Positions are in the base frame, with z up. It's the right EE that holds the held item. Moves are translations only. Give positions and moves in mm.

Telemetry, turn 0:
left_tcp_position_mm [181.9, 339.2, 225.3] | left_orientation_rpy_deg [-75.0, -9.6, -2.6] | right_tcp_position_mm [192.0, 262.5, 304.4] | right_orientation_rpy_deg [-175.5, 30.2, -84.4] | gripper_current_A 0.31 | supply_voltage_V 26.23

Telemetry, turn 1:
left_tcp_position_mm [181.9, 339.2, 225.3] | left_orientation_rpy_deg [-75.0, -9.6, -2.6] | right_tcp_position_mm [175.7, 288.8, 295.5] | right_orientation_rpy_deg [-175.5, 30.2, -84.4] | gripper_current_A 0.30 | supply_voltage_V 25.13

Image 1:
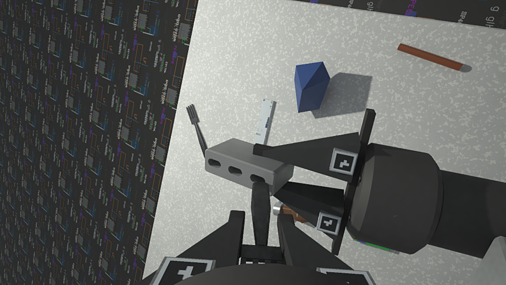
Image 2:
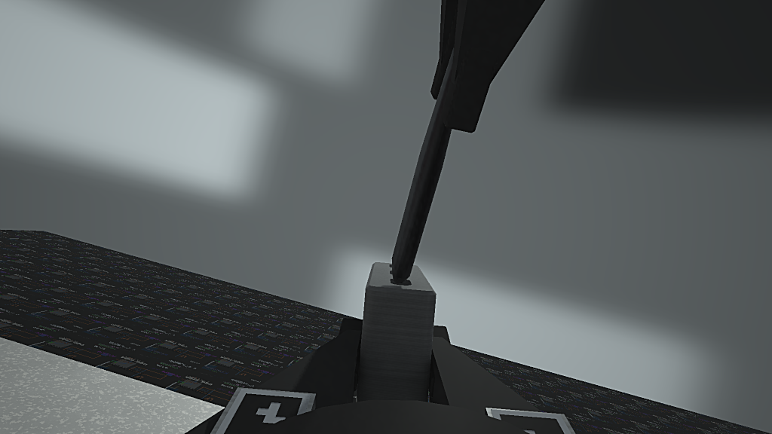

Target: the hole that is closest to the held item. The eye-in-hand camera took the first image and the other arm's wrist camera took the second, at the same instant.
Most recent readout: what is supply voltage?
25.13 V
